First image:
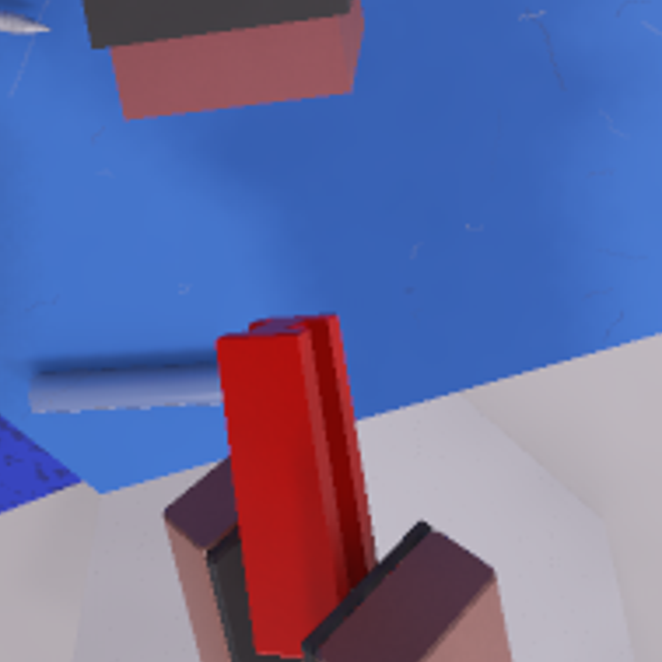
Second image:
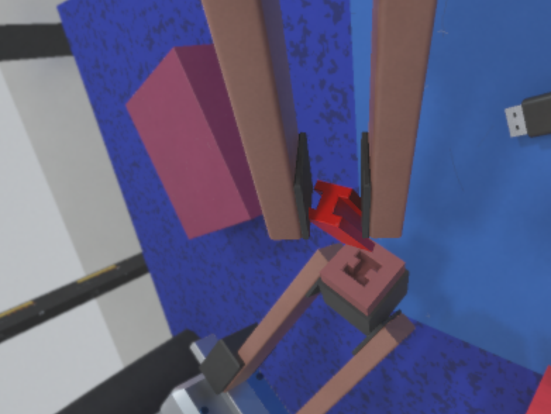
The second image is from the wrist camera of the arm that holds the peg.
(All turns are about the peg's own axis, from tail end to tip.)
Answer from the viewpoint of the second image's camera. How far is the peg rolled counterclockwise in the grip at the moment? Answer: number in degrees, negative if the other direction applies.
-22

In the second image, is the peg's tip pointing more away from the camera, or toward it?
away
